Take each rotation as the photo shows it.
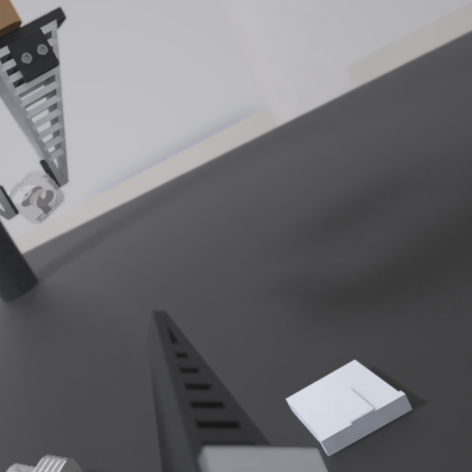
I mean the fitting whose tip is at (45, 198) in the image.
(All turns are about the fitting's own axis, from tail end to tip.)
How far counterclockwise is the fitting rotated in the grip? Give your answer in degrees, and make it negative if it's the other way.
10.9
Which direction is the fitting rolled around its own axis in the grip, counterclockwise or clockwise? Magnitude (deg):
counterclockwise, 10.9°
